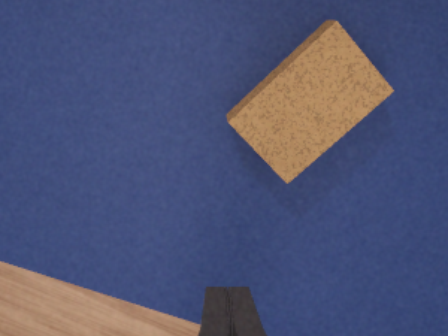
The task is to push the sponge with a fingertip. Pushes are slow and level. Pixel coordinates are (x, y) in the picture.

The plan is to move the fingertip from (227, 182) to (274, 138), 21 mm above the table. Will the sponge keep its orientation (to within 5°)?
Yes
